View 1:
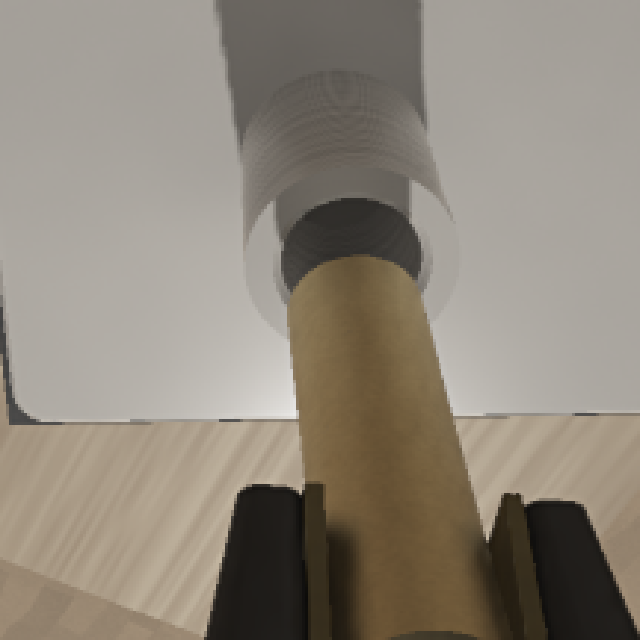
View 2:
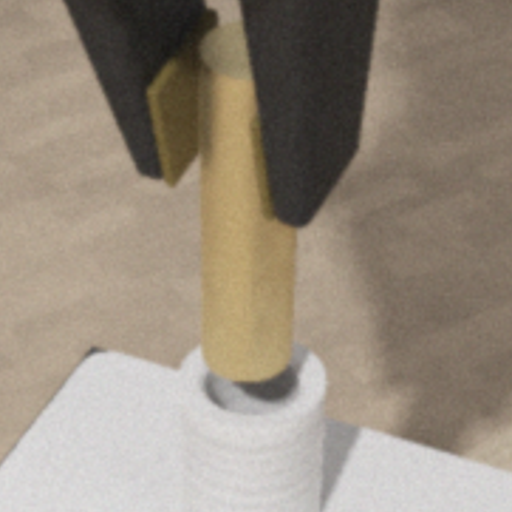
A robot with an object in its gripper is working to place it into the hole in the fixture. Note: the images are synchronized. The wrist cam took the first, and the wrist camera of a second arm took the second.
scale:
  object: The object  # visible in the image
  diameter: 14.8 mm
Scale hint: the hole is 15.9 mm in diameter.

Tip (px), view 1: x=355, y=314
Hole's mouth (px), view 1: x=351, y=264
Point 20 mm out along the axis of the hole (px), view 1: x=367, y=357
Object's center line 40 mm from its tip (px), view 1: x=400, y=561
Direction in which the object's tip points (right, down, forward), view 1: [0.01, -0.52, 0.85]
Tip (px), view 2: x=246, y=350
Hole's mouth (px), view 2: x=252, y=379
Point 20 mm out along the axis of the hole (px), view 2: x=254, y=280
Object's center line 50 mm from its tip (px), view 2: x=251, y=84
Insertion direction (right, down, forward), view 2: [0.01, 0.67, 0.74]
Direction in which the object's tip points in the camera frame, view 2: [0.01, 0.64, 0.76]
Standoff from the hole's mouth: 7.5 mm
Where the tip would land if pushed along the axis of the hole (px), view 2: x=245, y=386
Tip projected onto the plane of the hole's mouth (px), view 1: x=349, y=281
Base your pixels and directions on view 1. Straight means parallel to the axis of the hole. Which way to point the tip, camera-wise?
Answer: Away from the camera.
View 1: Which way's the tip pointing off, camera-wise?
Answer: Toward the camera.
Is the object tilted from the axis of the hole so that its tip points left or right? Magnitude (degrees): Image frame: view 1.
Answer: Left, 1°
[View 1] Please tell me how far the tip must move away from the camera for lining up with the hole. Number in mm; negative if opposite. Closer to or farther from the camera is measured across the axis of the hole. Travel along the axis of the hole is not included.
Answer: -2.1
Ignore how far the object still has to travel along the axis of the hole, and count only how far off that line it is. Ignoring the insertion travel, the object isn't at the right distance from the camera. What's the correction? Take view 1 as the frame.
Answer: Bring it closer to the camera.
